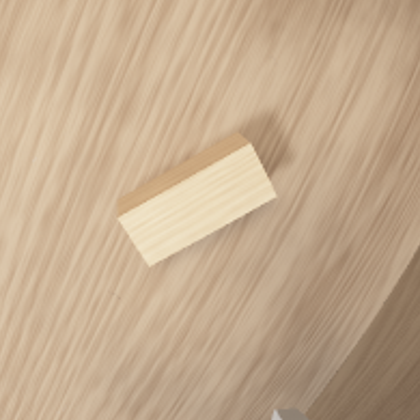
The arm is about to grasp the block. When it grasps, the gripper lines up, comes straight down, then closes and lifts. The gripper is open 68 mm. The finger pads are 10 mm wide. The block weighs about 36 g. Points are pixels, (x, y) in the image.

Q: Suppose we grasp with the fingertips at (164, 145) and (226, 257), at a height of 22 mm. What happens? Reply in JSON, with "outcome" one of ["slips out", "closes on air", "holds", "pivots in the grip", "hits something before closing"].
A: {"outcome": "holds"}
